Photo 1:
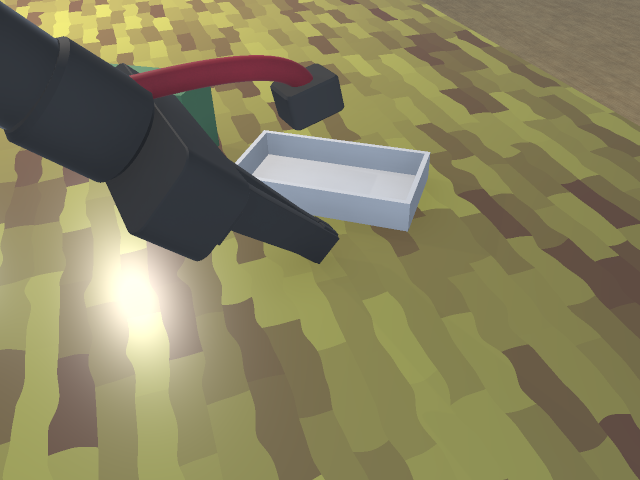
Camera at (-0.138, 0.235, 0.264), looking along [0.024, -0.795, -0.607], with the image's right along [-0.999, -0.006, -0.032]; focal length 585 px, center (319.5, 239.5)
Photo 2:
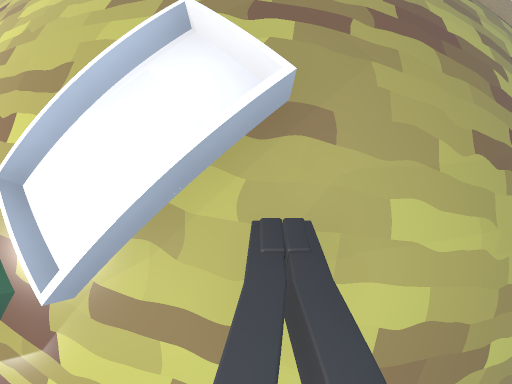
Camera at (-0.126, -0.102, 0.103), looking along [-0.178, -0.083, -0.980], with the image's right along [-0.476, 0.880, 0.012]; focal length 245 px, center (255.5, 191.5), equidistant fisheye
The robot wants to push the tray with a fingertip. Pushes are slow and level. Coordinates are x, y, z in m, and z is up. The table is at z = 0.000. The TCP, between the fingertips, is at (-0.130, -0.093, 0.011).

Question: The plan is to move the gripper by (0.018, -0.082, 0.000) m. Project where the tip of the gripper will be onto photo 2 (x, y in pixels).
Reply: (96, 185)

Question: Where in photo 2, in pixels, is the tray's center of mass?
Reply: (117, 137)

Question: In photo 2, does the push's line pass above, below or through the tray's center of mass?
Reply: Below it

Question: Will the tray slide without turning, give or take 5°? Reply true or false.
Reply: false

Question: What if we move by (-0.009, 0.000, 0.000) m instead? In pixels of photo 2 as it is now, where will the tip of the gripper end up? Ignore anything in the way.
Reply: (290, 223)

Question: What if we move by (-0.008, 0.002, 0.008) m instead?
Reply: (297, 226)

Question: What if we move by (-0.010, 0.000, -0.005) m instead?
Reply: (289, 222)

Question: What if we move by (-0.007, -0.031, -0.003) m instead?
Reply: (218, 192)

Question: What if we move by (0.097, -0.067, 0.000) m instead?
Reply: (61, 336)
